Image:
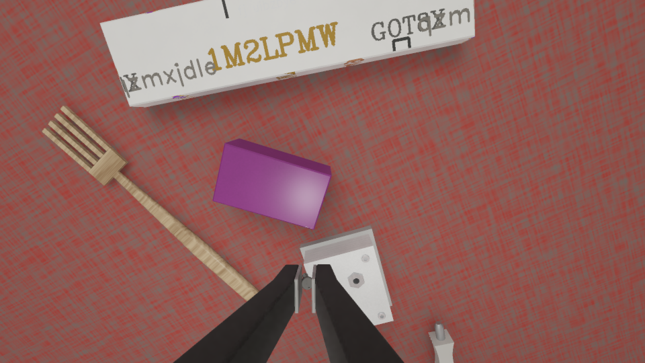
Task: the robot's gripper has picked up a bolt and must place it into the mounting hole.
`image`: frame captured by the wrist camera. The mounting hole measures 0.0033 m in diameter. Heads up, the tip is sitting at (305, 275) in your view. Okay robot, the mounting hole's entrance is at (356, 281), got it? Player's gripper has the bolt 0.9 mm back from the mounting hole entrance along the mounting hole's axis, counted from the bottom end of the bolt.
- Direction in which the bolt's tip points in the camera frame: [-0.13, 0.07, 0.99]
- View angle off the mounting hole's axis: 34.4 degrees
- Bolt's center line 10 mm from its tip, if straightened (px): (304, 287)
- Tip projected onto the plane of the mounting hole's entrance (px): (305, 274)
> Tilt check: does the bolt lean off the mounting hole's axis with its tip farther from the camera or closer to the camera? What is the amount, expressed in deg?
19.5 degrees farther
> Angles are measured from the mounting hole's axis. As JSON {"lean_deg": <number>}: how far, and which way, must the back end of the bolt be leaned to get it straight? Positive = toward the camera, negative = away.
{"lean_deg": -19.5}
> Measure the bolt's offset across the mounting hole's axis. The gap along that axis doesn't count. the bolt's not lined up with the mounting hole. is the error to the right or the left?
to the left
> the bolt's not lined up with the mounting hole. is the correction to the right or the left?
to the right
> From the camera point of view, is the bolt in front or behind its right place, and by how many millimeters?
In front, 5 mm
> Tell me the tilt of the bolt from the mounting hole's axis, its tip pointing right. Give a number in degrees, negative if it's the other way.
-8.4
